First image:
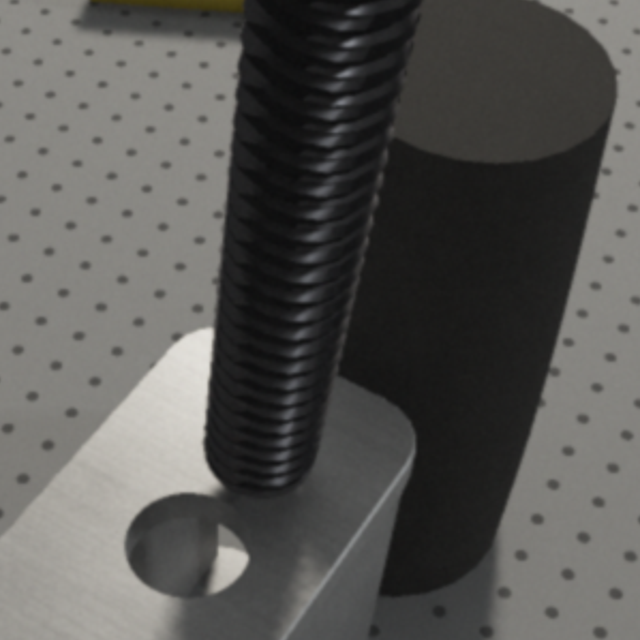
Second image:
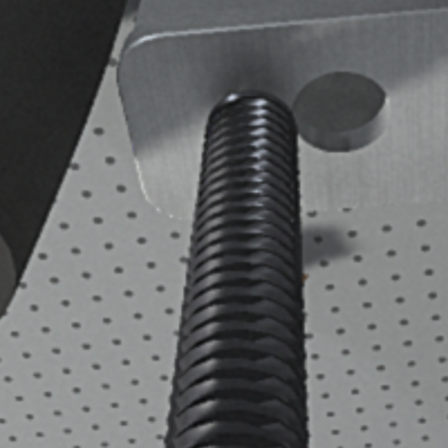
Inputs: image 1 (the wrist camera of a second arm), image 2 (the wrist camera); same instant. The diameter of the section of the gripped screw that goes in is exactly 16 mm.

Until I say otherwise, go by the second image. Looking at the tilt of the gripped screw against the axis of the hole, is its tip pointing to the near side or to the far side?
Far side
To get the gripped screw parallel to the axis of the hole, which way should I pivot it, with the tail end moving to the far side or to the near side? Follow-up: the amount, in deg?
Far side, 4.3 degrees
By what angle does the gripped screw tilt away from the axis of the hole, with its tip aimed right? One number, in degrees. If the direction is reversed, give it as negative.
0.2
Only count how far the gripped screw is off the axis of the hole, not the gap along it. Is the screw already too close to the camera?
Yes
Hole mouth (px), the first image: (187, 543)
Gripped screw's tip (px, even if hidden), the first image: (259, 453)
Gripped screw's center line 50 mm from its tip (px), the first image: (305, 165)
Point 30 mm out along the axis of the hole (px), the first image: (182, 399)
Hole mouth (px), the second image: (340, 113)
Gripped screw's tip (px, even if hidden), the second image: (251, 128)
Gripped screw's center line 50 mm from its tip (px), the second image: (241, 342)
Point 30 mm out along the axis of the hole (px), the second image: (353, 230)
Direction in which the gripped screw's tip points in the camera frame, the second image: [0.00, -0.51, 0.86]
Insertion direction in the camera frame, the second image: [-0.01, -0.57, 0.82]
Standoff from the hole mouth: 4.5 mm
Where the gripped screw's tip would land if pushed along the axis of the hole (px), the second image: (252, 113)
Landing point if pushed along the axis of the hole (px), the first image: (258, 473)
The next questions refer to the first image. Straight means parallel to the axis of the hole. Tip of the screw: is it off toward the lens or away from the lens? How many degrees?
Away from the lens, 2.3°
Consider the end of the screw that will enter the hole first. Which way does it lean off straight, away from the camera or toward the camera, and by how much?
Away from the camera, 2.3°
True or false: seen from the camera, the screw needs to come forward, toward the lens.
True
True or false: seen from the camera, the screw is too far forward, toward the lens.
False
